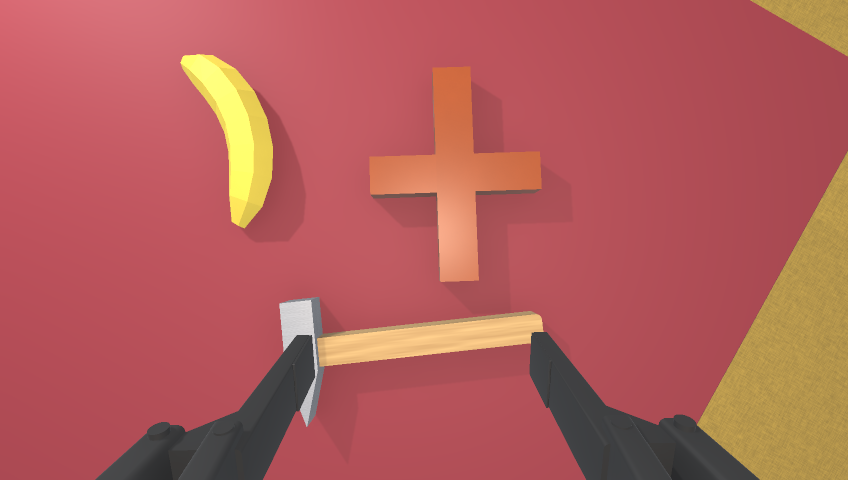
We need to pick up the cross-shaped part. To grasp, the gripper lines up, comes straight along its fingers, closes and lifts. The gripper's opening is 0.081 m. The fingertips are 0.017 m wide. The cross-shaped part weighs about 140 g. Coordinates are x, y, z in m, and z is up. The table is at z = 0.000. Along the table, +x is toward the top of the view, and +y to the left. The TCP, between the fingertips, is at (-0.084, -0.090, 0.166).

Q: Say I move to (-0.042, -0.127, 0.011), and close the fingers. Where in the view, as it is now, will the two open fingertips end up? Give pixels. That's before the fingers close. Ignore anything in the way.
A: (417, 250) and (522, 249)

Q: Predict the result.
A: It's held firmly, and lifts cleanly.

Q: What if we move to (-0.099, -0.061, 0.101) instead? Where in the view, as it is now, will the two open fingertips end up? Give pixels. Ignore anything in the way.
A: (292, 353) and (443, 351)

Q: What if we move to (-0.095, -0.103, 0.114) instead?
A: (367, 352) and (527, 350)
